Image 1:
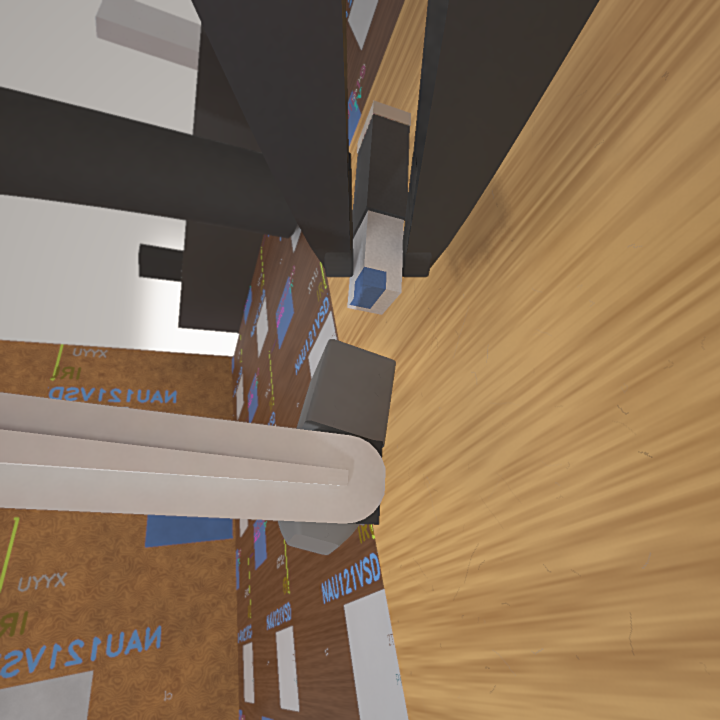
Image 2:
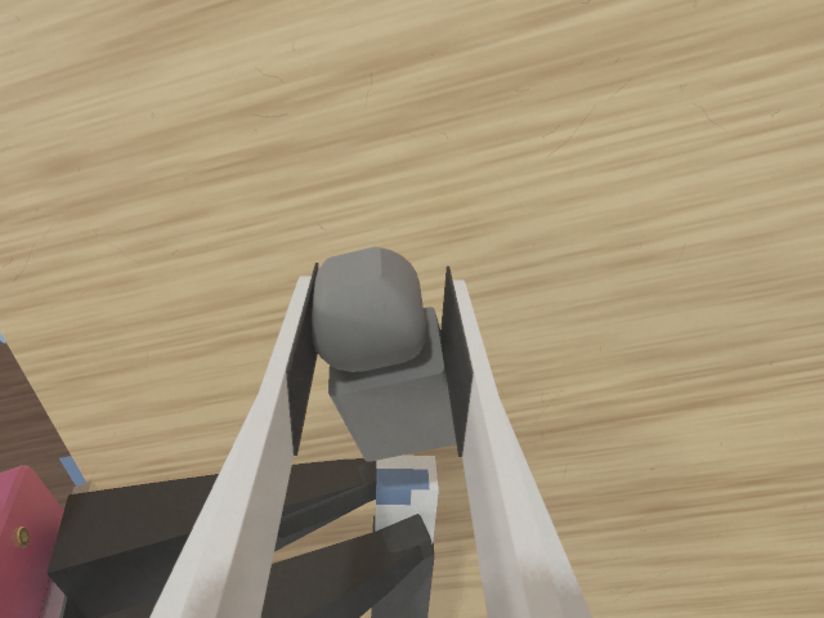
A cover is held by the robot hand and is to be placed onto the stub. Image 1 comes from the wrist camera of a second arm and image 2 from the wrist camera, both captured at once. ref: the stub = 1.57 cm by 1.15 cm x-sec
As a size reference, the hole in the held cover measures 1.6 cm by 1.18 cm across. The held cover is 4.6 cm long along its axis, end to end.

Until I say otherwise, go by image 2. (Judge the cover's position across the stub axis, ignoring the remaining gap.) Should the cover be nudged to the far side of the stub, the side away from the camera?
Yes

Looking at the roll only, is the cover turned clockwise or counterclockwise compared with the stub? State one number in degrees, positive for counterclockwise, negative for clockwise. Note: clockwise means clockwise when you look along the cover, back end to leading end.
1.3

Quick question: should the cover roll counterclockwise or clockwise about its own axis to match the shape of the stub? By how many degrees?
clockwise, 1.3°

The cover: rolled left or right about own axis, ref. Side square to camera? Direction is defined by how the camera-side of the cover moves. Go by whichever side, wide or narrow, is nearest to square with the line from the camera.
left

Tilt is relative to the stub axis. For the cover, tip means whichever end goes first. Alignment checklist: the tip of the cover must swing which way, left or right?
left

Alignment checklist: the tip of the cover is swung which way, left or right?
right

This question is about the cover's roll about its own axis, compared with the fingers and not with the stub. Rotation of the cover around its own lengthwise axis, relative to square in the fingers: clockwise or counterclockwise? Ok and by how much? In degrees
counterclockwise, 3.0°

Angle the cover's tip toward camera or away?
toward
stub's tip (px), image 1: [373, 300]
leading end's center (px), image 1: [350, 372]
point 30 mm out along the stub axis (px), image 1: [367, 398]
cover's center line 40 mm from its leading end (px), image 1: [318, 518]
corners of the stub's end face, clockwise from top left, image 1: [362, 284], [401, 292], [381, 314], [347, 307]
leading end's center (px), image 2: [411, 418]
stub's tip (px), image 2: [406, 472]
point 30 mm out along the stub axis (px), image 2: [412, 381]
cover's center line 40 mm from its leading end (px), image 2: [360, 291]
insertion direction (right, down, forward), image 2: [-0.04, 0.86, 0.50]
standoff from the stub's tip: 23 mm
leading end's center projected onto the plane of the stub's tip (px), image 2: [407, 488]
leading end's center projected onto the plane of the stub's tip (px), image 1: [356, 297]

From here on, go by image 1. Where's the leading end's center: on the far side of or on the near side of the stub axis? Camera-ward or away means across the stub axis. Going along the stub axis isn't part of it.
near side

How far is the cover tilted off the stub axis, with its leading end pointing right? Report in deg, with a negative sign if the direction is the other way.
6.3
